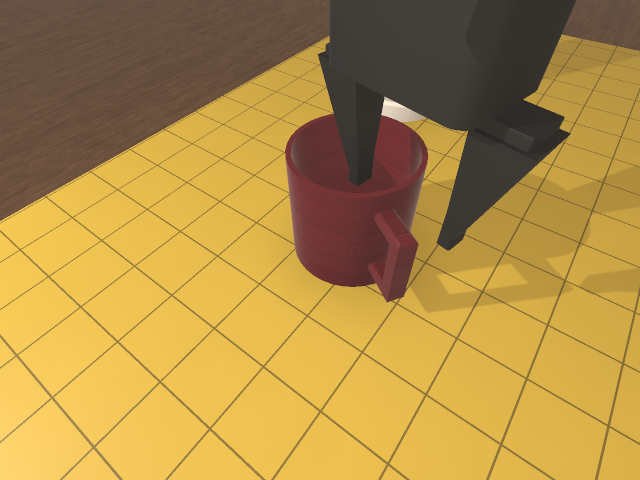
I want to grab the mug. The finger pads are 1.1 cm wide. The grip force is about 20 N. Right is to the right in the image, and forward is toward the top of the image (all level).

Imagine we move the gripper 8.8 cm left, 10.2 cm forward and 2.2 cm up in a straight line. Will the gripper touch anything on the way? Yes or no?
Yes
